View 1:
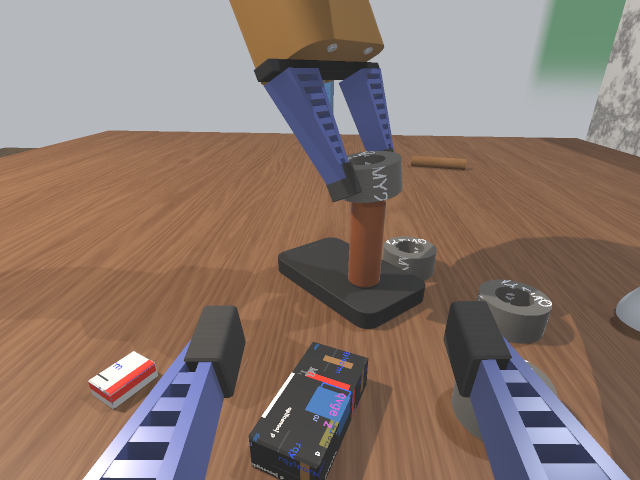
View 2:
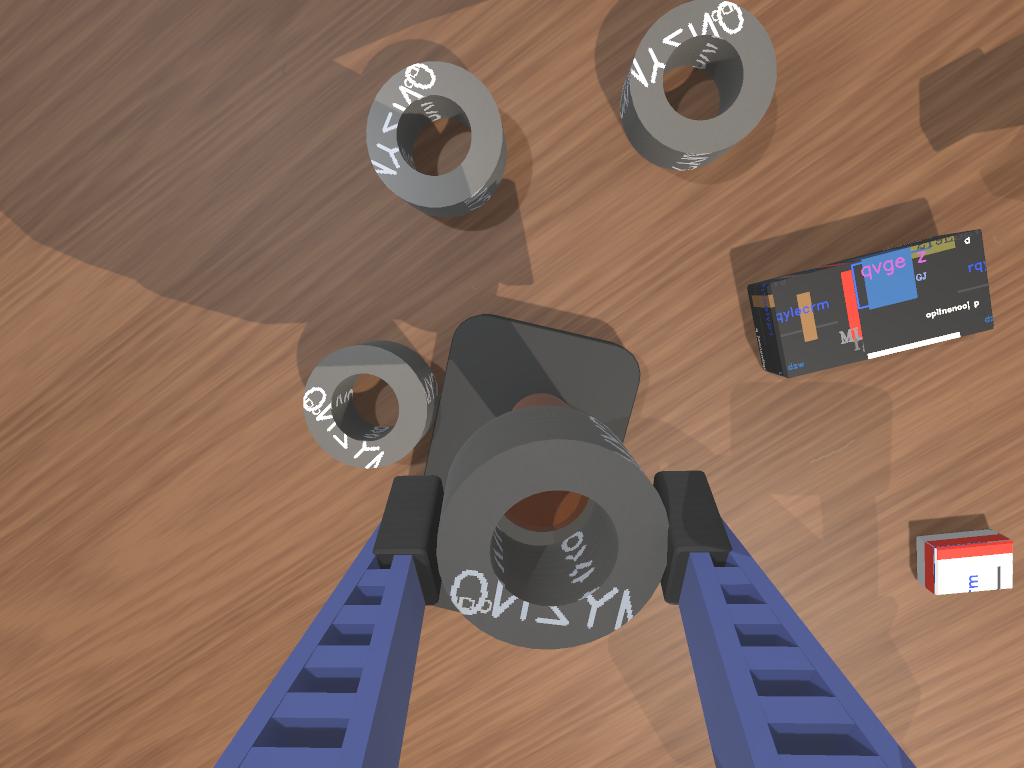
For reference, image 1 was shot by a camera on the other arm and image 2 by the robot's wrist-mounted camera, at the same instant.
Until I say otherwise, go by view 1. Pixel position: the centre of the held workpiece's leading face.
[369, 191]
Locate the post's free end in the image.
[368, 198]
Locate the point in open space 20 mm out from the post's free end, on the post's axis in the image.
[371, 163]
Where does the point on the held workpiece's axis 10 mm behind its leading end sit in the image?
[368, 173]
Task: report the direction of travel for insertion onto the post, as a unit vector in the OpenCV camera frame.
[0.00, 0.91, 0.41]
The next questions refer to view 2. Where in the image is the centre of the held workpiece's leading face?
[541, 497]
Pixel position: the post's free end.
[541, 489]
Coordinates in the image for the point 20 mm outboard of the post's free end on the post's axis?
[541, 534]
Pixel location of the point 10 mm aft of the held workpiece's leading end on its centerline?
[548, 524]
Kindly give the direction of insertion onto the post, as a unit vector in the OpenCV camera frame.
[0.06, -0.16, 0.99]
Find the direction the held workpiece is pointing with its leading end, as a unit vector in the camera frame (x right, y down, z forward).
[-0.05, -0.24, 0.97]
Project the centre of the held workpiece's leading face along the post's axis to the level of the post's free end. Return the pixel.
[541, 489]
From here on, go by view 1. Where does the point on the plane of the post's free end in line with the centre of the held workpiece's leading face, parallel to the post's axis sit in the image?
[368, 198]
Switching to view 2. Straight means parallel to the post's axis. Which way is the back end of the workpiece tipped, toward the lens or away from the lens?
Away from the lens
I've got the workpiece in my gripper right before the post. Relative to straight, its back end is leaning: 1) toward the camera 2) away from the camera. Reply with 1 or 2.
2
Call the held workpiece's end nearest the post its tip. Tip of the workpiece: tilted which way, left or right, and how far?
6.3° to the left
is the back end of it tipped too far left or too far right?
right
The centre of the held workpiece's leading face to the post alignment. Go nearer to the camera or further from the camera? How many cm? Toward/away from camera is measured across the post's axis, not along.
0.0 cm
